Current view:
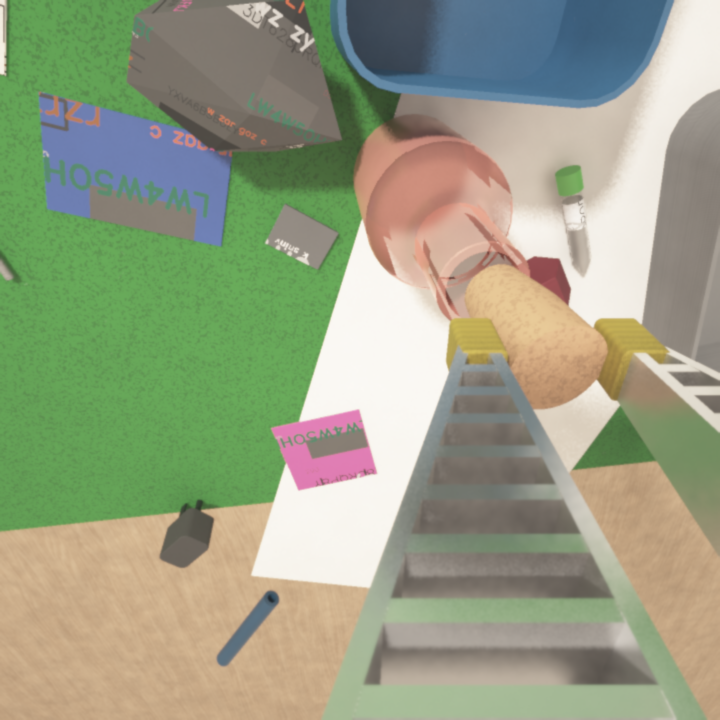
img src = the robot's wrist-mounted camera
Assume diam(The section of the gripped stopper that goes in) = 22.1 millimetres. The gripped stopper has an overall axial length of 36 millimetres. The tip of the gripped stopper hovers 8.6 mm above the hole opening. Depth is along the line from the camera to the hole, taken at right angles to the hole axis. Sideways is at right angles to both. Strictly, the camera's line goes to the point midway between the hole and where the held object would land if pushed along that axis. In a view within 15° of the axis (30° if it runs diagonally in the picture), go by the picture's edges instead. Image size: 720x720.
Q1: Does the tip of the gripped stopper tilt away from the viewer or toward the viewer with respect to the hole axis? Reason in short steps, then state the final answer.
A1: If it were straight, the gripped stopper would be seen about 33° from end-on
It's seen about 38° from end-on
Its tail end leans 38 - 33 = 5° away from the viewer, so its tip points toward the viewer
Answer: toward

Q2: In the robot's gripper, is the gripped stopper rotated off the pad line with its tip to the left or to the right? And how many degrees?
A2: left, 10°

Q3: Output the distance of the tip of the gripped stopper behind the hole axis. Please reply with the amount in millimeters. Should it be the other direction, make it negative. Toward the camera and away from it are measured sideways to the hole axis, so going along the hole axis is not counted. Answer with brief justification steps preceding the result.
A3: Tip at [494, 292], hole at [483, 287]
Gap along the axis ≈ 8.6 mm
Pushed straight in, it lands at [485, 279]
Its miss has a component of 5.4 px toward the viewer
Scale that way ≈ 2.89 px/mm
Offset = 5.4 / 2.89 = 1.9 mm
Answer: -1.9

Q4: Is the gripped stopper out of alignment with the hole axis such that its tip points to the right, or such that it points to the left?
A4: left
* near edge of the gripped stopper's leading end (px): [480, 271]
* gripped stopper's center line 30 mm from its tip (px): [544, 354]
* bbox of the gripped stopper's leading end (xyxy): [464, 264, 523, 319]
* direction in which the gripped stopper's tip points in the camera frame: [-0.18, -0.59, 0.79]
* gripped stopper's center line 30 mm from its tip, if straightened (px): [534, 350]
